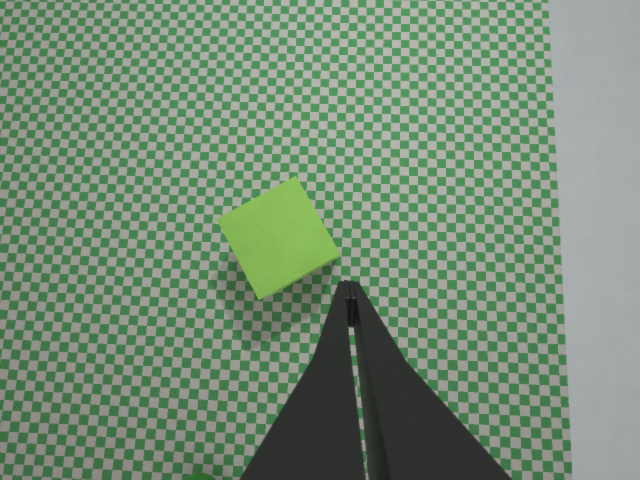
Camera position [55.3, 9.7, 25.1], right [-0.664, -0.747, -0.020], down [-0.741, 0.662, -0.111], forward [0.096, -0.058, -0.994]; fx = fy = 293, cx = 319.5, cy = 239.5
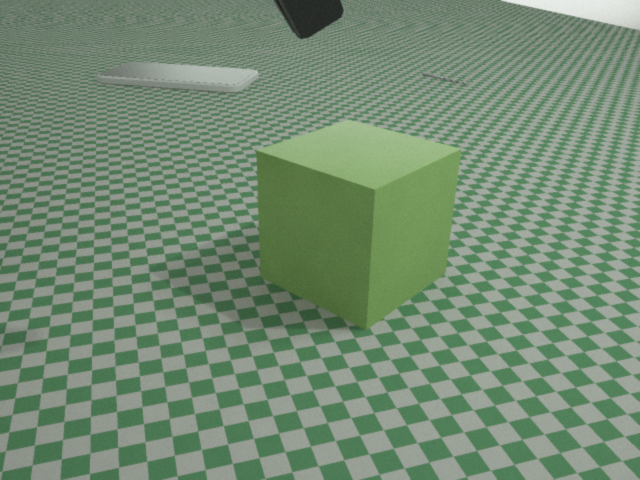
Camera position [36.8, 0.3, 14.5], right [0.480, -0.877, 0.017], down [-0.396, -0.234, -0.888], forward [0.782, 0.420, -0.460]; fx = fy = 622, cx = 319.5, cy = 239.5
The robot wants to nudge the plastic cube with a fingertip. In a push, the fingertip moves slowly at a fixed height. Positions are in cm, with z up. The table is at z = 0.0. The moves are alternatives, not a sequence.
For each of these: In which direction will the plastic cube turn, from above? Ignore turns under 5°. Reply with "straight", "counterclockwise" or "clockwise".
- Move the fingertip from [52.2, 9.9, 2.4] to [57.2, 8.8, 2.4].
counterclockwise
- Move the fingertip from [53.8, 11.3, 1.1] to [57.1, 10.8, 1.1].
straight
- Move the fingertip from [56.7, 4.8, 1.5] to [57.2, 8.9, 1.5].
clockwise
